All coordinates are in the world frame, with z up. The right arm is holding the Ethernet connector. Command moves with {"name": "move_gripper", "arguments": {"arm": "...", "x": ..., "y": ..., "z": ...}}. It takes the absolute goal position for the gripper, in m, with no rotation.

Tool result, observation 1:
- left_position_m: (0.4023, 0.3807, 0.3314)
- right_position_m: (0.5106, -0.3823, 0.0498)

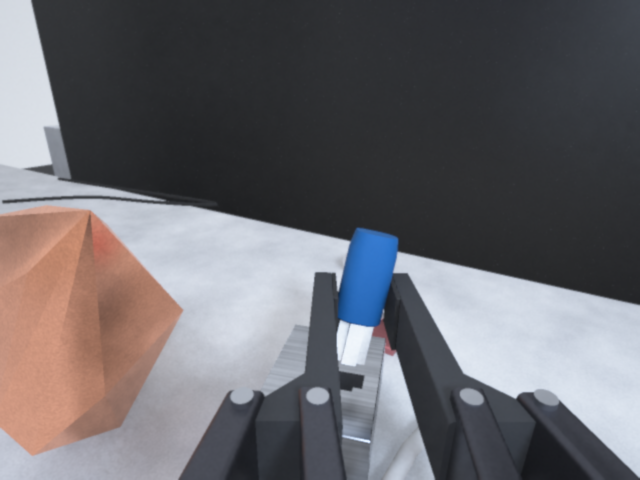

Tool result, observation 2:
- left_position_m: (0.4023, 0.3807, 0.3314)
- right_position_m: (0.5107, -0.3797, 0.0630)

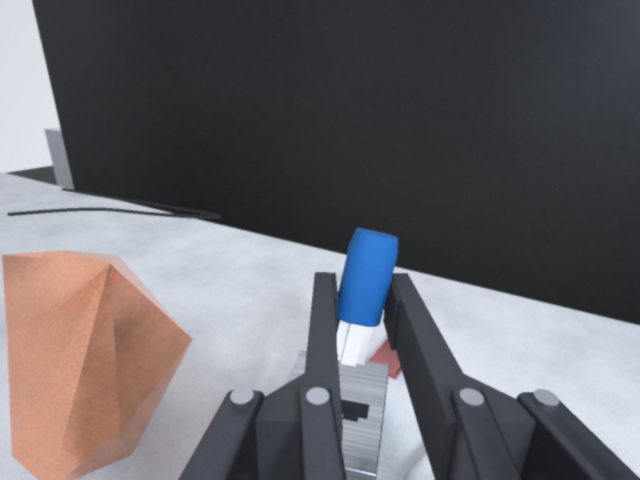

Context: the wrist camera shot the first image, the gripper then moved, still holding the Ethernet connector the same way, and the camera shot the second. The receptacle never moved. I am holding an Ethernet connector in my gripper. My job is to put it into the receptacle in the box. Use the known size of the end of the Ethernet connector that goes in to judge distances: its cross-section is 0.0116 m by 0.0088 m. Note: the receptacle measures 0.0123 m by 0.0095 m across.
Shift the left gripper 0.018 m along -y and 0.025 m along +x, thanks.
{"name": "move_gripper", "arguments": {"arm": "left", "x": 0.4273, "y": 0.3627, "z": 0.3314}}
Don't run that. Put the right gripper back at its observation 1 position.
{"name": "move_gripper", "arguments": {"arm": "right", "x": 0.5106, "y": -0.3823, "z": 0.0498}}
